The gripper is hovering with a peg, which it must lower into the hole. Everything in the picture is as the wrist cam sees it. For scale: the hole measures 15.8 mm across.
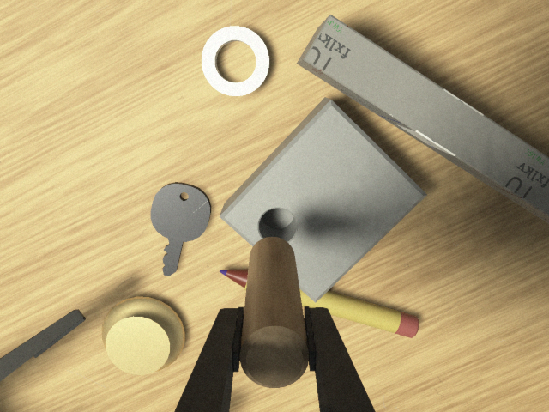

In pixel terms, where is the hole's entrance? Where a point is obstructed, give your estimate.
(277, 226)

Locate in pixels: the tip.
(272, 257)

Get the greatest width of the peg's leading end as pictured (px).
37

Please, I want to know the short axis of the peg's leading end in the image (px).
35

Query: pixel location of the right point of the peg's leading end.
(290, 256)

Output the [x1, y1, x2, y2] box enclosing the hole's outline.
[258, 208, 296, 244]

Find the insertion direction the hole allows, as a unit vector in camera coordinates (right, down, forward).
[0.00, -0.23, 0.97]

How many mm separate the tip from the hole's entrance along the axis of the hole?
40 mm

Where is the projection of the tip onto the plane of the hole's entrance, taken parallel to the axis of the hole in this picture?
(272, 225)

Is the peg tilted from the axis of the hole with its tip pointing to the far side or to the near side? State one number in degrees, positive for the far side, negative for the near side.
-1.0

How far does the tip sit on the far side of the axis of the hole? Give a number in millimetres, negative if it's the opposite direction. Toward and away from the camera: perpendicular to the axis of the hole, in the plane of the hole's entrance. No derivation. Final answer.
-1
